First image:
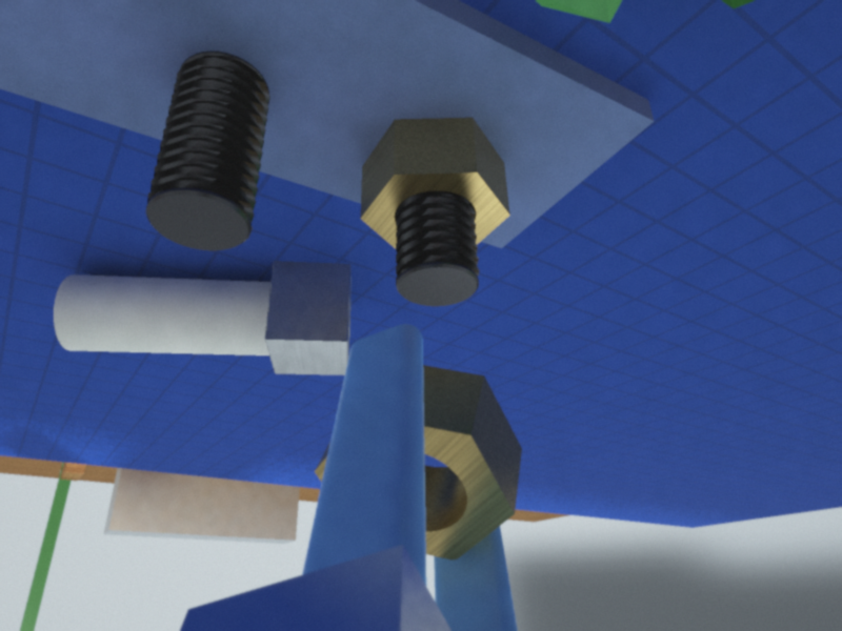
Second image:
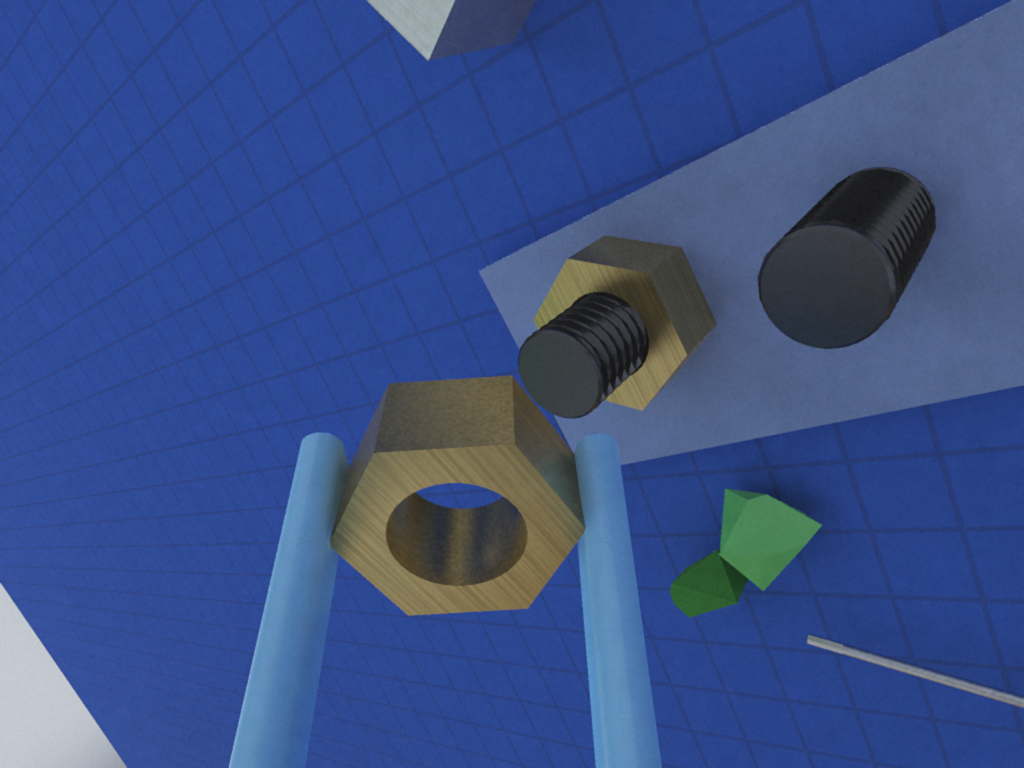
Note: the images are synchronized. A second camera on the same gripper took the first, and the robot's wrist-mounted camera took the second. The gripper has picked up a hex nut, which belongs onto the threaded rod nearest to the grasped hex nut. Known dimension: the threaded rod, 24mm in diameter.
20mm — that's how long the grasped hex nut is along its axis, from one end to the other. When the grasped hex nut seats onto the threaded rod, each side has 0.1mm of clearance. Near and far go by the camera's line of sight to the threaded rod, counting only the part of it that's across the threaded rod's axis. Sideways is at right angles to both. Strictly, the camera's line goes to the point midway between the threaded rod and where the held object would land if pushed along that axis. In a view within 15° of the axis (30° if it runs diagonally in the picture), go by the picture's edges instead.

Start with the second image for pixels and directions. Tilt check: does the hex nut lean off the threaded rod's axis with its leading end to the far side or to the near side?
Far side
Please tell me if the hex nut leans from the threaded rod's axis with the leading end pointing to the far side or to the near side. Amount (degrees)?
23° to the far side
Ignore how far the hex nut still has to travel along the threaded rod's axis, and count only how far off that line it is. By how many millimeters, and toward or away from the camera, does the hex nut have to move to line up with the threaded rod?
3.2 mm away from the camera.
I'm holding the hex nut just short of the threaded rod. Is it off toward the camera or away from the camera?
It's off toward the camera.
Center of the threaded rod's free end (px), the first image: (437, 288)
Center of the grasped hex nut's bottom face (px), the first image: (431, 430)
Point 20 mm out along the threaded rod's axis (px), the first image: (440, 354)
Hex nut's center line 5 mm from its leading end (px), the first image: (426, 443)
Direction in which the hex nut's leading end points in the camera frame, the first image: [0.22, -0.50, 0.84]
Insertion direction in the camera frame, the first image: [-0.02, -0.89, 0.46]
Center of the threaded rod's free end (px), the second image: (557, 376)
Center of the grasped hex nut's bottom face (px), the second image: (461, 461)
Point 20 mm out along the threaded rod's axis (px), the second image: (509, 416)
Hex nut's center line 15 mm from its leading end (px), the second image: (458, 515)
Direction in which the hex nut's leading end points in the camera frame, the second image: [-0.02, -0.56, 0.83]
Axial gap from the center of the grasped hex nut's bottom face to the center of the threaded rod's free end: 40.8 mm
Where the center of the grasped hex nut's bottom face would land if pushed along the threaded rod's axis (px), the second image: (567, 372)
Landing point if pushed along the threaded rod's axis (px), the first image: (427, 285)
